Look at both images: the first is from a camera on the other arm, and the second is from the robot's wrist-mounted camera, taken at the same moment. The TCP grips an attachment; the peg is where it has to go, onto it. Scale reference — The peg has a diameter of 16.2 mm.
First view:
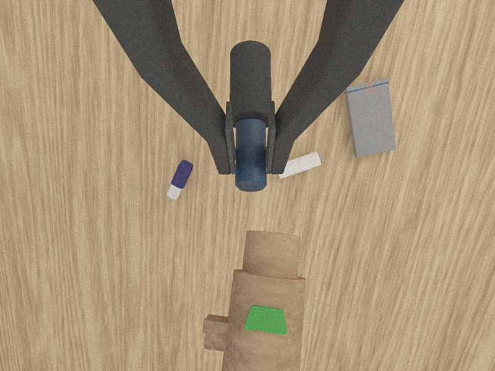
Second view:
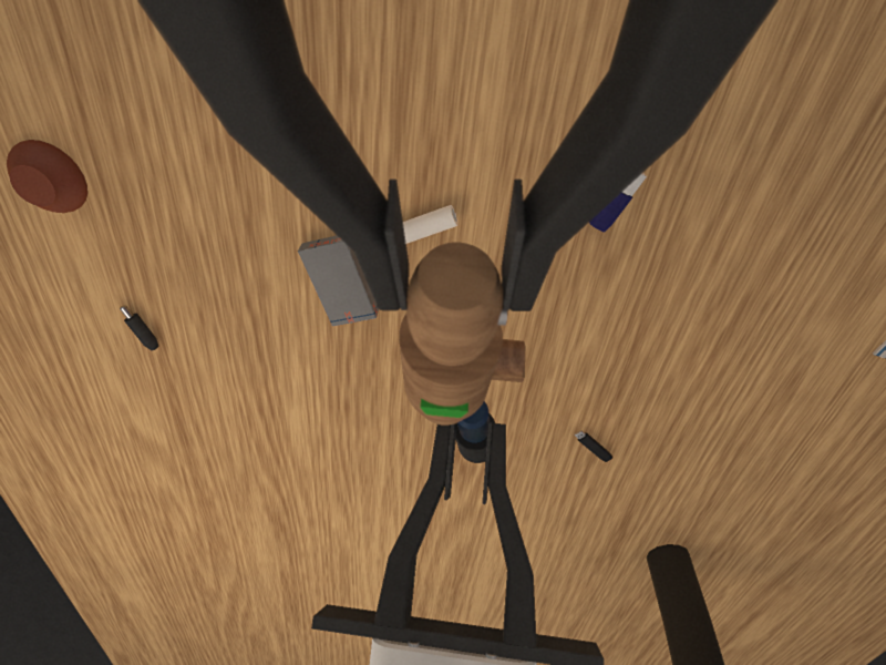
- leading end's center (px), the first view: (273, 233)
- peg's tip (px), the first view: (251, 188)
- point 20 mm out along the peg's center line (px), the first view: (251, 228)
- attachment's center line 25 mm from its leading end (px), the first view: (268, 287)
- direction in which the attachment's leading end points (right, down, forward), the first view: [0.12, -0.97, 0.21]
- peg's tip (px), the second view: (471, 411)
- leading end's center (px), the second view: (444, 395)
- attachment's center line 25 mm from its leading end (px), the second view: (446, 375)
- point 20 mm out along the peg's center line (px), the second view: (469, 399)
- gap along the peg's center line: 22.6 mm
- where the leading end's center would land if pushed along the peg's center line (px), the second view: (449, 408)
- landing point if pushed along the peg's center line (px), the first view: (272, 188)
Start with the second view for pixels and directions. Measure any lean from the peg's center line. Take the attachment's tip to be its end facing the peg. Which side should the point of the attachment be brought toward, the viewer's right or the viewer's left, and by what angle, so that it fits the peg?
The viewer's right, 7°
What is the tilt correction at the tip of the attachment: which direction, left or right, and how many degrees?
Right, 7°
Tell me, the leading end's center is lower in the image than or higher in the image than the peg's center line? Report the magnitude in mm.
1.3 mm higher
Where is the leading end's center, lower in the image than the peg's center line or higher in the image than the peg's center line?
higher
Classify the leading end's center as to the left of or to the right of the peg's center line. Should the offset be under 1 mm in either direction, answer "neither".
left
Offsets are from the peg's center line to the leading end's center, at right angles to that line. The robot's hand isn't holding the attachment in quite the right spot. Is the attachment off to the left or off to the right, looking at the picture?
It's off to the left.
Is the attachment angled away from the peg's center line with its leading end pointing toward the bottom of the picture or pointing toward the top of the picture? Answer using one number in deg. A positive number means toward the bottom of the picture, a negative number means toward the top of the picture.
2
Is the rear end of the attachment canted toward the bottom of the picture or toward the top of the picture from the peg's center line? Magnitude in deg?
2 degrees up
